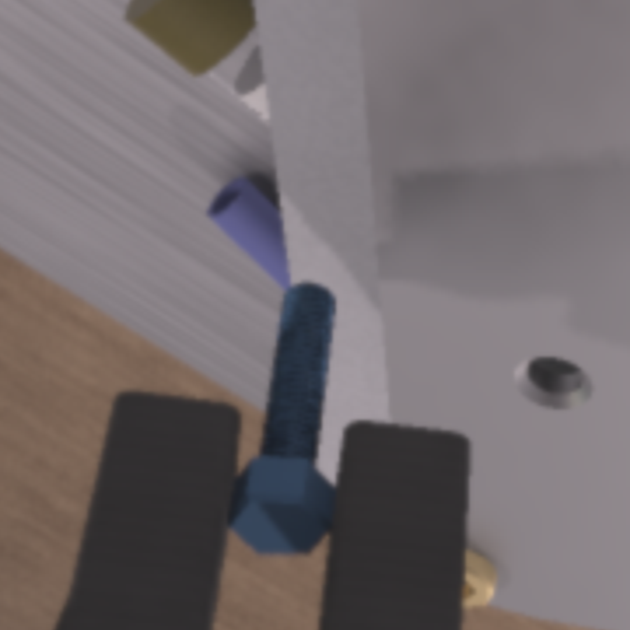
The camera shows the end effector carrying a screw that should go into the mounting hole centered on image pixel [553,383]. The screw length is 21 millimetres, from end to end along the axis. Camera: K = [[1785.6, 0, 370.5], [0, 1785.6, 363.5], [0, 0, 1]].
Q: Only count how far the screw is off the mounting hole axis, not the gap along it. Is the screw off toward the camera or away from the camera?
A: toward the camera
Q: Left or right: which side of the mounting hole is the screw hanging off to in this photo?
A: left
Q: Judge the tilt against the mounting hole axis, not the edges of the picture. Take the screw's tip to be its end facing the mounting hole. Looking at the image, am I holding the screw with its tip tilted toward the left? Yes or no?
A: Yes
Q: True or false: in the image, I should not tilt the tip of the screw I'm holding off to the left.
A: True
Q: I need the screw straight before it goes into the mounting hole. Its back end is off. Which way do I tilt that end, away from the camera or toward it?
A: Away from the camera.
